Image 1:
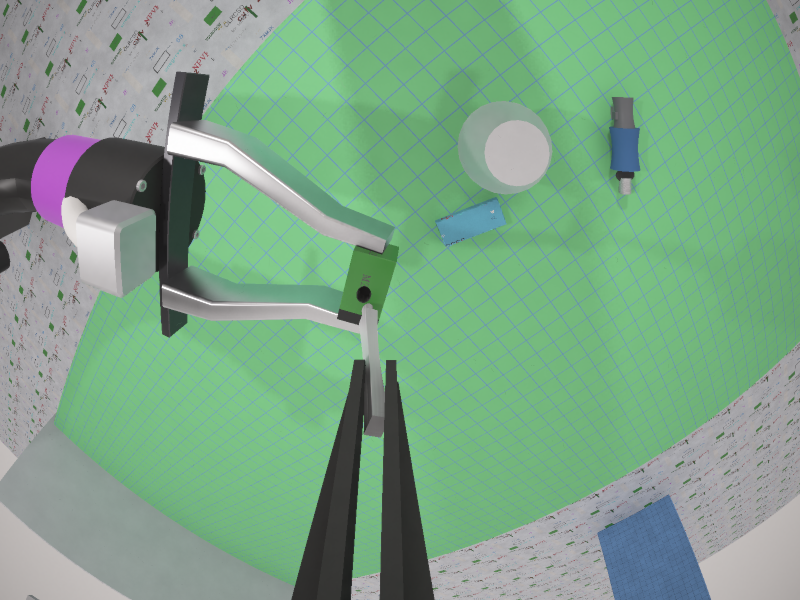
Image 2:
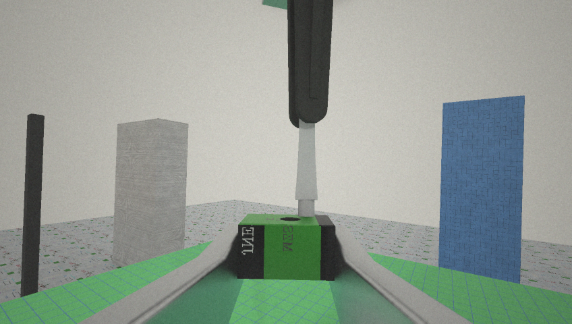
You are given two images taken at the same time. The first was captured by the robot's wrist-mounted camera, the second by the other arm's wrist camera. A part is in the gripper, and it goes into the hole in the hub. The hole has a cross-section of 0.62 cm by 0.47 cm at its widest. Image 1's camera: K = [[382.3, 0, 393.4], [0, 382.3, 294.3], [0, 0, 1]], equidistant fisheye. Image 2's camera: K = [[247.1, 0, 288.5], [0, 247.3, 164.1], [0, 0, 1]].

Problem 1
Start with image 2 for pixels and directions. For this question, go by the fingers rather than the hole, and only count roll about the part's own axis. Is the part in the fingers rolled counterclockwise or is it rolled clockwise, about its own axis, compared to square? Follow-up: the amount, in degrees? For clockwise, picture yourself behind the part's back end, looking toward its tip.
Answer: 20 degrees clockwise
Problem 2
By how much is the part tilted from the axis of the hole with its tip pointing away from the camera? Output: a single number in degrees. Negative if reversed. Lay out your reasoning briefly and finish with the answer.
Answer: If it were straight, the part would be seen about 79° from end-on
It's seen about 88° from end-on
Its back end leans 88 - 79 = 9° farther from the camera, so its tip points closer to the camera
Answer: -9
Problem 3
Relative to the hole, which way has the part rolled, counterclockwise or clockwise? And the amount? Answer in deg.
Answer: 4 degrees clockwise
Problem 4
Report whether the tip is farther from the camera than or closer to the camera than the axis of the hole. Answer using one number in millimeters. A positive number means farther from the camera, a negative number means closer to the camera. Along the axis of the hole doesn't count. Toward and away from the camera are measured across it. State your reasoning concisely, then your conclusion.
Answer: Image 2: tip at (306, 216), hole at (290, 219)
Image 1: tip at (367, 309), hole at (363, 294)
Let g be the gap along the axis, d the offset away from image 2's camera, and s the offset to the right in image 2
s ≈ 5.1 mm
In image 2 it looks 1.0 mm out along the axis: 0.98 g + 0.21 d - 0.01 s = 1.0
In image 1 it looks 2.8 mm across the axis (right is positive): 1.0 d = 2.8
Solving: g = 0.5 mm, d = 2.8 mm
Answer: +2.8
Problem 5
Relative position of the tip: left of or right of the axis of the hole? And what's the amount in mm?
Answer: 5.1 mm right
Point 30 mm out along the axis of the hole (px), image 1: (349, 341)
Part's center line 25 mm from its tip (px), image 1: (370, 351)
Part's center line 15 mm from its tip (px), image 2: (306, 171)
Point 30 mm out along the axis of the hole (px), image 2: (292, 125)
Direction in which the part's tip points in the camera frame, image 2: [-0.02, 0.98, -0.17]
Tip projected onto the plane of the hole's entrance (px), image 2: (306, 217)
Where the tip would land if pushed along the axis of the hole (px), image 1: (367, 308)
